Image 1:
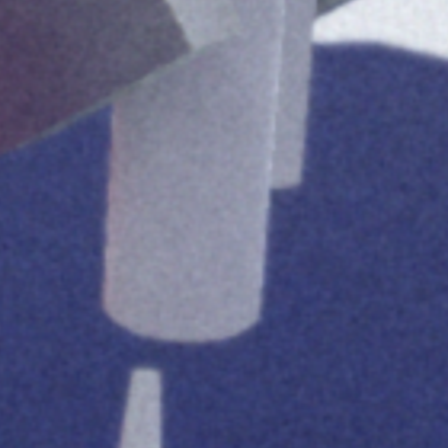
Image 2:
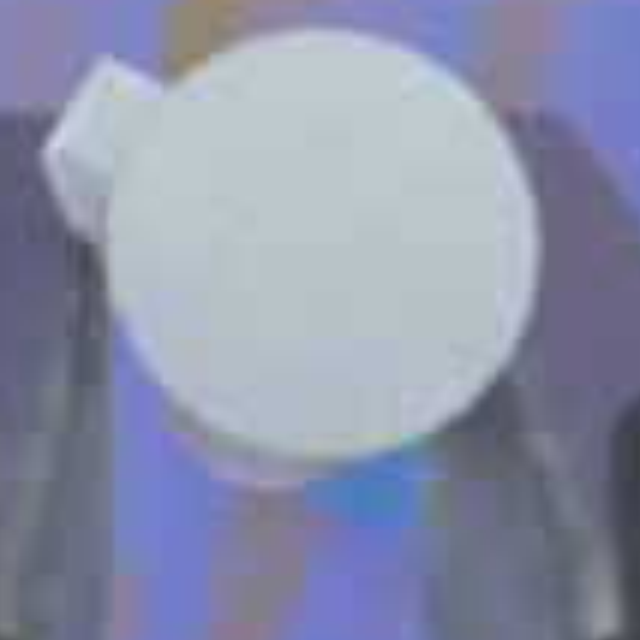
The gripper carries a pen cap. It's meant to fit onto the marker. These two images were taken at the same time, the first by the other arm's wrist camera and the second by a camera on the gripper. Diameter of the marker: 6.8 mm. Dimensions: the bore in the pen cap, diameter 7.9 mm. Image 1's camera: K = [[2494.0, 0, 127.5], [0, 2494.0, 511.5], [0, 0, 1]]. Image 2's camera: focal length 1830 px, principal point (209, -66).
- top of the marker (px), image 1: (146, 373)
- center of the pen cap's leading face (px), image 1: (181, 310)
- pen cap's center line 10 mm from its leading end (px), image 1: (189, 187)
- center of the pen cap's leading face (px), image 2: (268, 373)
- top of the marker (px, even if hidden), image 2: (337, 377)
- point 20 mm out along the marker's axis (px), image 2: (293, 387)
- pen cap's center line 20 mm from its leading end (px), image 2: (282, 336)
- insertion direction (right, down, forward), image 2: [0.16, 0.21, 0.96]
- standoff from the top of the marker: 5 mm
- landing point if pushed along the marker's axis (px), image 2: (278, 371)
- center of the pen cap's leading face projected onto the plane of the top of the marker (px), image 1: (176, 367)

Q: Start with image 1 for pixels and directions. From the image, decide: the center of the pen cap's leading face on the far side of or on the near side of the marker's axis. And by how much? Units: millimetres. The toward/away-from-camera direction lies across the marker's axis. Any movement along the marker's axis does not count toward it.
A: far side, 2 mm

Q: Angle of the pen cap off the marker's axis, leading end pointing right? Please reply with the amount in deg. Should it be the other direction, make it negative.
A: 1

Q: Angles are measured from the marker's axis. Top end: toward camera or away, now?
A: toward

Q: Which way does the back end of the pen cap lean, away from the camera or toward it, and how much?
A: Toward the camera, 11 degrees.

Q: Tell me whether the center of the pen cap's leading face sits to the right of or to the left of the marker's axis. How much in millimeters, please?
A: right, 2 mm
